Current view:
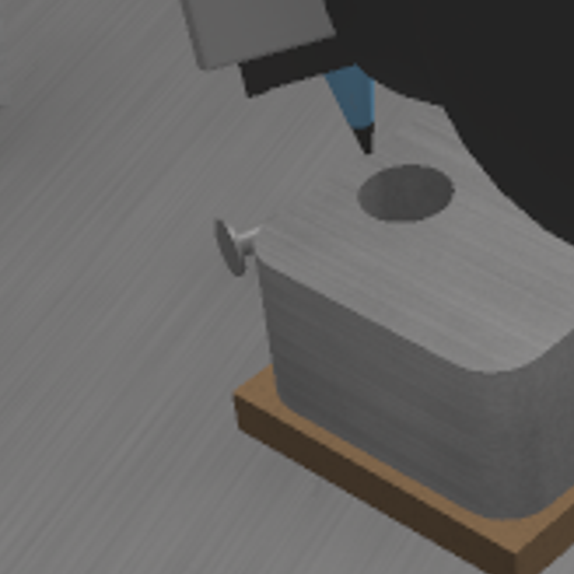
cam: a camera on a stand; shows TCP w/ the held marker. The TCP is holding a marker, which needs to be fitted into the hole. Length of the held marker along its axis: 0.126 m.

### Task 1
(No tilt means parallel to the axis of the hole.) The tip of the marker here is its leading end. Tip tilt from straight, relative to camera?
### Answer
4° away from the camera.
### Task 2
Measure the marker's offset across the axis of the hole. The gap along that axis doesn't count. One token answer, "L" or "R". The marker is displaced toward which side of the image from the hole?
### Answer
L
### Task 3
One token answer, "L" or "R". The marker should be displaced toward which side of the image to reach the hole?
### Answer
R
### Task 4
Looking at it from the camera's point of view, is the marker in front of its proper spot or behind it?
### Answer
behind
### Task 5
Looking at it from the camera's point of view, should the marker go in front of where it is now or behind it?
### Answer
front
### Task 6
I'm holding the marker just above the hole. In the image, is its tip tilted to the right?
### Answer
Yes
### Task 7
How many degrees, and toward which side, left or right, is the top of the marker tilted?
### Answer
5 degrees, left
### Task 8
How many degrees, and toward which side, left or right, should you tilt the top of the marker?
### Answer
5 degrees, right
